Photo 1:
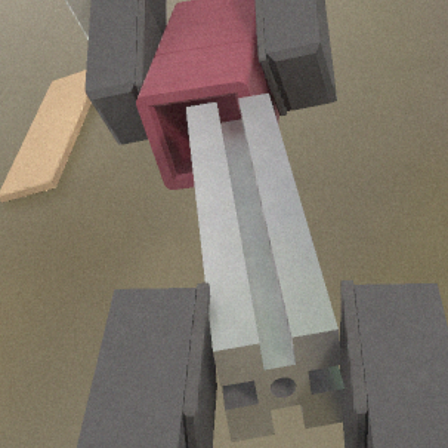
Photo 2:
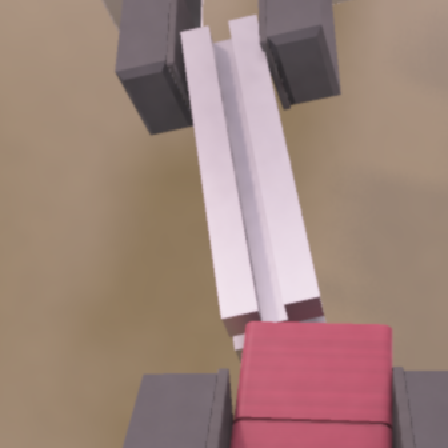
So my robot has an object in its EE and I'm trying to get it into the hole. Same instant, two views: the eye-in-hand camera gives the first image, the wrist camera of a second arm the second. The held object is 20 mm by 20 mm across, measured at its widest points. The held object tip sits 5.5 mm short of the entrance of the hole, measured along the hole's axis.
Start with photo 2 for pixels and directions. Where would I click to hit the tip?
(279, 333)

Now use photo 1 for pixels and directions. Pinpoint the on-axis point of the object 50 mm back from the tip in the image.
(256, 251)

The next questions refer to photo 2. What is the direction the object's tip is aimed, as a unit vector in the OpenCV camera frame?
[0.17, 0.81, -0.56]

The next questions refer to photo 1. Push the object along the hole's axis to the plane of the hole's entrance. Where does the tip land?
(236, 125)

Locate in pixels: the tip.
(233, 137)

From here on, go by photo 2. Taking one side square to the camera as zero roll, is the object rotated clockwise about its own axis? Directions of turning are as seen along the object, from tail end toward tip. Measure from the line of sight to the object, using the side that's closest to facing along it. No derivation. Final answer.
yes

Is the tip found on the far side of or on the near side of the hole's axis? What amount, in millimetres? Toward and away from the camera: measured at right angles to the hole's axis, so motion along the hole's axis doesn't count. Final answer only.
near side, 2 mm

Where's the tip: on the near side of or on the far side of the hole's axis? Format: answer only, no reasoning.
near side

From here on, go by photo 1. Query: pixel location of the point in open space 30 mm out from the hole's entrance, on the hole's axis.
(184, 210)

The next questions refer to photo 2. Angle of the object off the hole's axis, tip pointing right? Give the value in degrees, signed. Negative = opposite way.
14

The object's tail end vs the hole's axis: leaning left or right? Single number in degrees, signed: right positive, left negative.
-14

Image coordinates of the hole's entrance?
(320, 363)

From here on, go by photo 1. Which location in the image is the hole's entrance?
(204, 138)

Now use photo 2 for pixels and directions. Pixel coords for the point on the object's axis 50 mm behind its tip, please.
(246, 160)

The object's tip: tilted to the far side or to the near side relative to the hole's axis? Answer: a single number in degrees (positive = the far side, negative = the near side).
2

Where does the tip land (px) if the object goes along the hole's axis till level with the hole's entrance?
(276, 355)

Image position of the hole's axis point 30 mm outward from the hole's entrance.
(328, 251)

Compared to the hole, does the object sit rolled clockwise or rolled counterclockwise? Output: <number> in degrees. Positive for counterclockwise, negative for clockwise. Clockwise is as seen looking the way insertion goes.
-6
